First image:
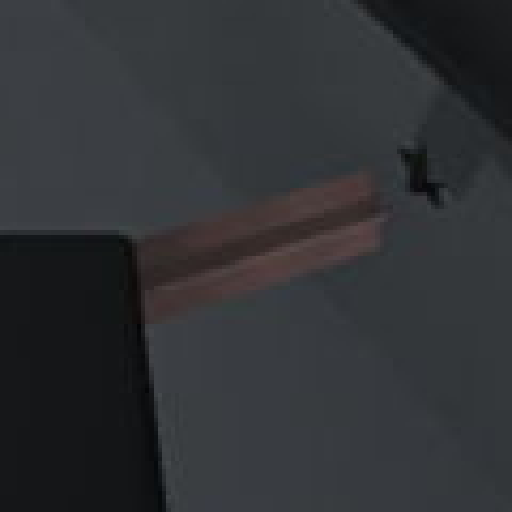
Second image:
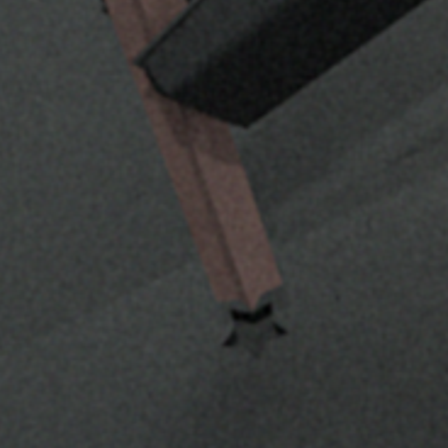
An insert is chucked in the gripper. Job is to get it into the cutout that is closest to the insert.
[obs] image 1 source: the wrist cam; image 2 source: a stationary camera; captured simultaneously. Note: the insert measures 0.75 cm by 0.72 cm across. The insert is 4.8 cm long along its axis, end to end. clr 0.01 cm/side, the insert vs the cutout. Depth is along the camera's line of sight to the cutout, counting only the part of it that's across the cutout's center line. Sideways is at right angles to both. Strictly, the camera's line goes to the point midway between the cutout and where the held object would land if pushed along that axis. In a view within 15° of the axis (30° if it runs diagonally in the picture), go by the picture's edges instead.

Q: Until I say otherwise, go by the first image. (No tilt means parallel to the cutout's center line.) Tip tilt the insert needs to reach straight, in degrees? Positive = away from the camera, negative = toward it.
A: -9°
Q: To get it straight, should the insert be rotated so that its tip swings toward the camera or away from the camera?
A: Toward the camera
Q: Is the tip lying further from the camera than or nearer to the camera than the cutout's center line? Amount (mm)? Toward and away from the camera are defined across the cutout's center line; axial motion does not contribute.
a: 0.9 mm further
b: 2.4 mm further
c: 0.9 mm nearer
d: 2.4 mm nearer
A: c
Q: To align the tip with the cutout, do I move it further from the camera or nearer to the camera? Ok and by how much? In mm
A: further, 0.9 mm
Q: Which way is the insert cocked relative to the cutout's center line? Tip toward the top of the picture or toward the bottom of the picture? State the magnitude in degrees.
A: down, 6 degrees
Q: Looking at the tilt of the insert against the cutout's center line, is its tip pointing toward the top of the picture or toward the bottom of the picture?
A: down
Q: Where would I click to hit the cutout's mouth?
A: (423, 173)
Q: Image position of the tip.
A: (366, 207)
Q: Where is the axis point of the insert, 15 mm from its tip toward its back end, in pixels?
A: (242, 246)
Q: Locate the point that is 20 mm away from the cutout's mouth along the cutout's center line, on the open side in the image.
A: (259, 252)
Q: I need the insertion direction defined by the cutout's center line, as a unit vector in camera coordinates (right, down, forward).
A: [0.85, -0.31, 0.42]
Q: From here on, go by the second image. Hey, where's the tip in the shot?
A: (249, 286)
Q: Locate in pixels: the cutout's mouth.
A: (253, 329)
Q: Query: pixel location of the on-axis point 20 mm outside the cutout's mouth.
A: (227, 234)
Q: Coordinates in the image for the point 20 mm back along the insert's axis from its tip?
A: (205, 164)
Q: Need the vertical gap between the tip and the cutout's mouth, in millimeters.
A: 8.0 mm
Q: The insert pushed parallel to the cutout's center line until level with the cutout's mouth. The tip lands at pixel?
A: (259, 323)
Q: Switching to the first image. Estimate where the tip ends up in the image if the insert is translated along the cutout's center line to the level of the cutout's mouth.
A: (430, 176)
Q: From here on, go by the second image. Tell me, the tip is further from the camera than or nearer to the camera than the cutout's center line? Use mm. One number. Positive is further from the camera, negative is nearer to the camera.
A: 0.6
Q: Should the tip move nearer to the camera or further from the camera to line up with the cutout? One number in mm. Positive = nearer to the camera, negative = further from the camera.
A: 0.6
